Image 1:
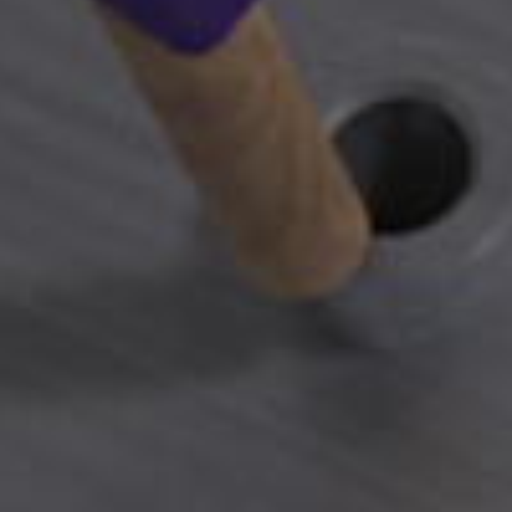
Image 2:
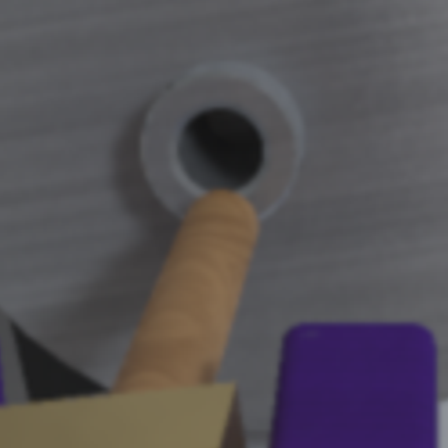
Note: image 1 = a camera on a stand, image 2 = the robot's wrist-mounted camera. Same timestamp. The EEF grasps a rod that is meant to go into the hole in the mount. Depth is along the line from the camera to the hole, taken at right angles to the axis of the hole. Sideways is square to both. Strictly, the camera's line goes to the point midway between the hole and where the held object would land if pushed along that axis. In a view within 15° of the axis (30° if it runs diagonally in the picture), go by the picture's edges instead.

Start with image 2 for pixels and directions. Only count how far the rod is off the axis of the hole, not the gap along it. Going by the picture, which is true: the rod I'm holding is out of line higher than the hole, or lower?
lower
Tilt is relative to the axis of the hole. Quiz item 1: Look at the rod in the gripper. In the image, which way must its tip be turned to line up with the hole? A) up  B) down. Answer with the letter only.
B
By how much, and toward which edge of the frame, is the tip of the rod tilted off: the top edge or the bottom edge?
2° toward the top edge
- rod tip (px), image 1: (302, 238)
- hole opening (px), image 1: (392, 159)
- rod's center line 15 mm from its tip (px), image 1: (222, 88)
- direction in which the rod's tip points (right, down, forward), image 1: [0.10, 0.54, 0.83]
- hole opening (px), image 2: (220, 152)
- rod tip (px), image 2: (221, 225)
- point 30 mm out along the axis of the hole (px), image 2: (178, 231)
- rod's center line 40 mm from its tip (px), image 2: (165, 383)
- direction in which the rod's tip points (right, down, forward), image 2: [0.01, -0.36, 0.93]
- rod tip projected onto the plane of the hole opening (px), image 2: (223, 221)
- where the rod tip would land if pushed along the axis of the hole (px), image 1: (309, 254)
